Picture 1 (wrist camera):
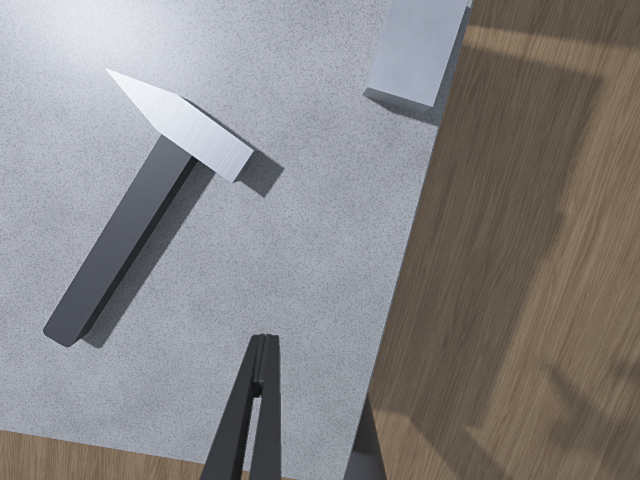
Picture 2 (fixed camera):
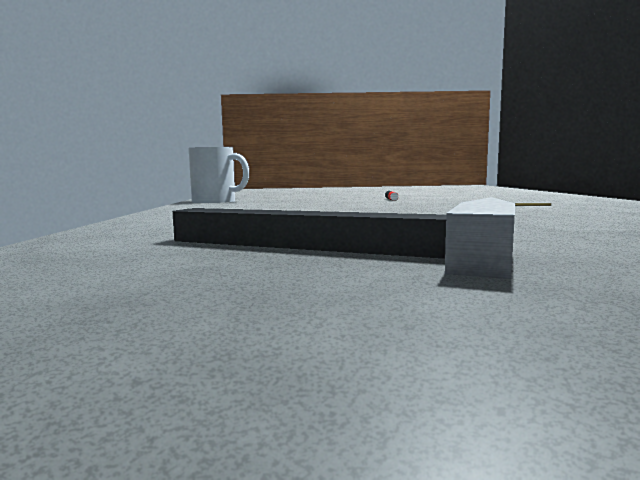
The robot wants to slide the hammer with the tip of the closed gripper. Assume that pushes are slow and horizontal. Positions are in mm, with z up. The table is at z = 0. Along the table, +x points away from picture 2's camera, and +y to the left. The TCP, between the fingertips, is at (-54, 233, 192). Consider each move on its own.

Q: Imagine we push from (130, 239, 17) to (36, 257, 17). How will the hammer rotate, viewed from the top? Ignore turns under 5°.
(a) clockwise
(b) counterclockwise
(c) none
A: b

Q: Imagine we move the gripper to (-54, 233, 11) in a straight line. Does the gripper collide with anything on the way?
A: No

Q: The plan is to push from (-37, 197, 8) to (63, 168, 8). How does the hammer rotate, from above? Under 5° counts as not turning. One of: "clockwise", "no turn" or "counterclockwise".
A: no turn

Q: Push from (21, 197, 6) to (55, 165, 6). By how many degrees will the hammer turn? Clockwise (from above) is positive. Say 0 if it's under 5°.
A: 0

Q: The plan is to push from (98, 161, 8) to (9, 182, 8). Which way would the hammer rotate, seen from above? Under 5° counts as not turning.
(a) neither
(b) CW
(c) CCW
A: c

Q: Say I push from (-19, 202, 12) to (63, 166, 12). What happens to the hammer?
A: It slides along with almost no turn.

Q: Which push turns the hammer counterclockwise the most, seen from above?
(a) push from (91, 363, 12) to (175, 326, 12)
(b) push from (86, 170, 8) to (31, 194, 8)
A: (b)
